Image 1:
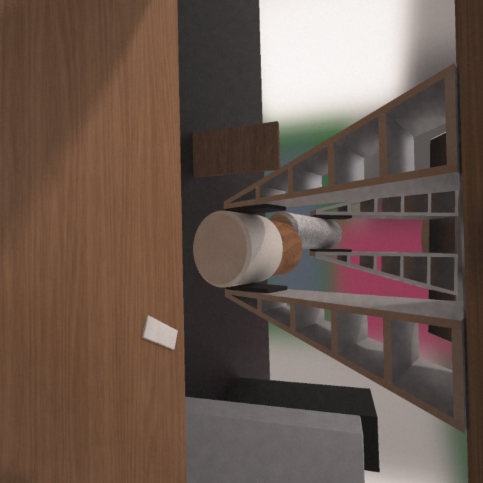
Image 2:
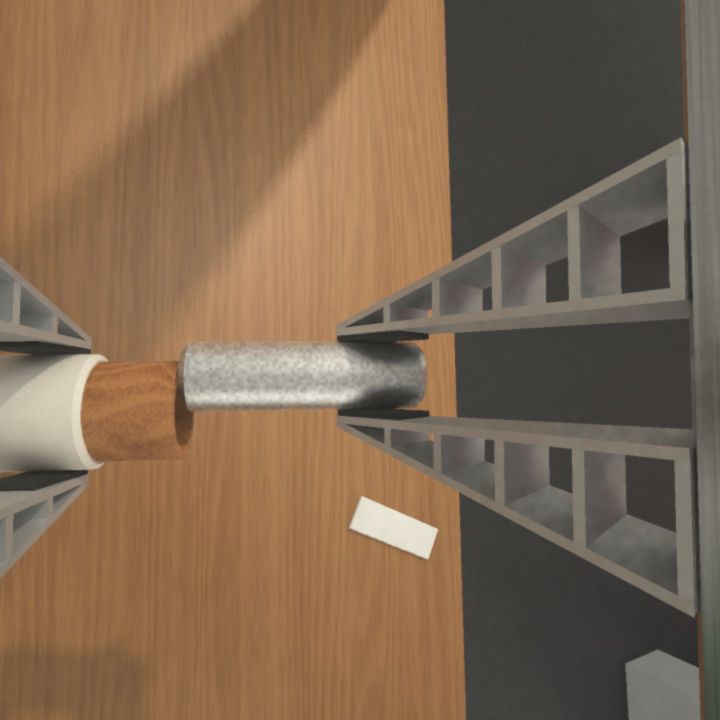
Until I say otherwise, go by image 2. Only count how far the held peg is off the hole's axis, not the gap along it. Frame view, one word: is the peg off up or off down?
up
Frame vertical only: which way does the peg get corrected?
Toward the bottom
